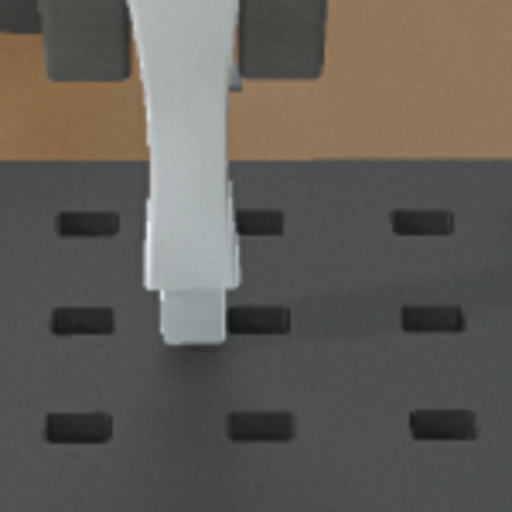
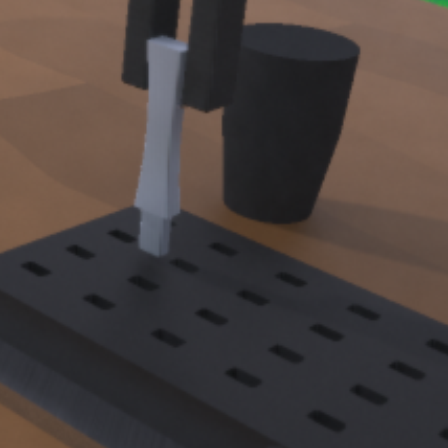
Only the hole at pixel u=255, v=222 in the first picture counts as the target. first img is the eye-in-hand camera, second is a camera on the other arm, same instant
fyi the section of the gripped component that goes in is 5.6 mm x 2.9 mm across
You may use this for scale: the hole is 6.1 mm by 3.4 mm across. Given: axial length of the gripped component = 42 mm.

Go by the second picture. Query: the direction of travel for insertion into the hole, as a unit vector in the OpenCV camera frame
[-0.07, 0.91, 0.42]
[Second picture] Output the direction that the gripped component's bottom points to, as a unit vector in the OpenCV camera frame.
[-0.03, 0.90, 0.44]
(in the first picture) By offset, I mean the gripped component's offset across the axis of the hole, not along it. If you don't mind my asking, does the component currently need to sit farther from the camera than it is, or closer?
farther
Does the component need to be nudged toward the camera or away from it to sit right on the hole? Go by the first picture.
Away from it
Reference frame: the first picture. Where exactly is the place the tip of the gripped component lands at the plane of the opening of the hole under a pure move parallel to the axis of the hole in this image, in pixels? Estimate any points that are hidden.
(194, 343)
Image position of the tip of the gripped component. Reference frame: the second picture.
(153, 250)
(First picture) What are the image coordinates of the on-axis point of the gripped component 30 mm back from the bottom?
(186, 92)
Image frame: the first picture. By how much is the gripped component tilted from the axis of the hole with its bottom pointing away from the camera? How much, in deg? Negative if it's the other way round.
3
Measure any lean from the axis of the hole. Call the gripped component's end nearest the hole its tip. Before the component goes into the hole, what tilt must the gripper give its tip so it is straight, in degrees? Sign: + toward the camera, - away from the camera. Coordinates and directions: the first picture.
+3°
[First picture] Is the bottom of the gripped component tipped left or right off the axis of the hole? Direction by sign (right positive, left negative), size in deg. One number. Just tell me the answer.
0
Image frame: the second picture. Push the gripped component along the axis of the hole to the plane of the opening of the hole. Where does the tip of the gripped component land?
(152, 258)
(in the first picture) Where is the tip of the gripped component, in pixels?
(194, 331)
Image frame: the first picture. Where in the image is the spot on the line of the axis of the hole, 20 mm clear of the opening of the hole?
(259, 63)
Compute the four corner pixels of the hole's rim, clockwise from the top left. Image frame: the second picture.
(206, 246), (216, 241), (240, 252), (230, 257)
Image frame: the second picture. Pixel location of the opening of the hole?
(223, 249)
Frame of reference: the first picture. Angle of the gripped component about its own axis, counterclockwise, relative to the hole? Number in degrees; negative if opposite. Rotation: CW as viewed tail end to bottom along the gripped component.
1
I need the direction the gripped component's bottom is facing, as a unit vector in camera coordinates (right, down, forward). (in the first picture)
[0.01, 0.54, 0.84]
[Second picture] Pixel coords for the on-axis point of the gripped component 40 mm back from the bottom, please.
(170, 55)
